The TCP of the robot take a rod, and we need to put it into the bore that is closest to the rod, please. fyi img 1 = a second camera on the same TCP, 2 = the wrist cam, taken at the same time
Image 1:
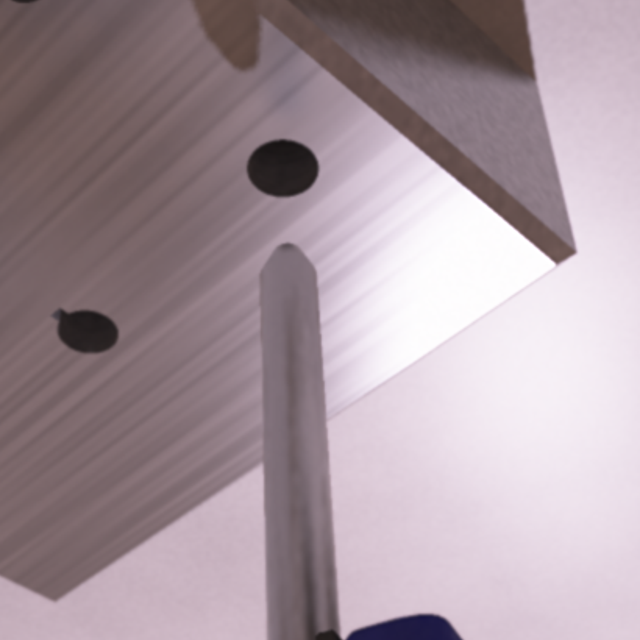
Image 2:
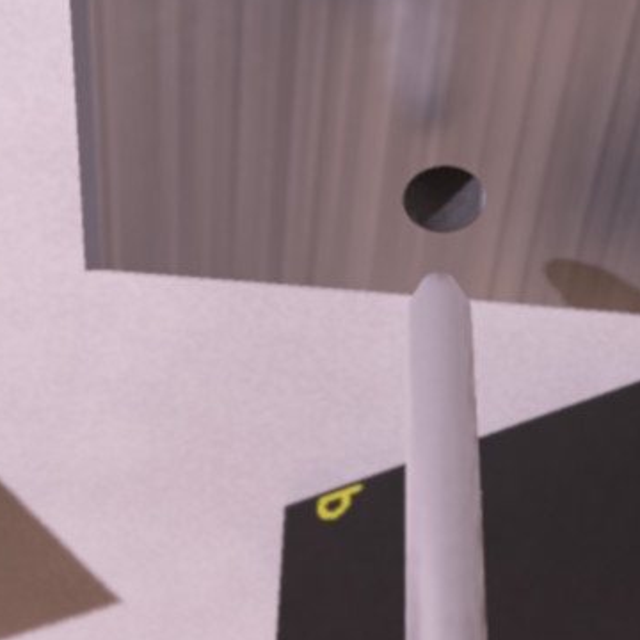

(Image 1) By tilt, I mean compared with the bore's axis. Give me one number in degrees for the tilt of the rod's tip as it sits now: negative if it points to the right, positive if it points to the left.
+1.6°
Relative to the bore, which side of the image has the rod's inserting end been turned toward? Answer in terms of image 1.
Left
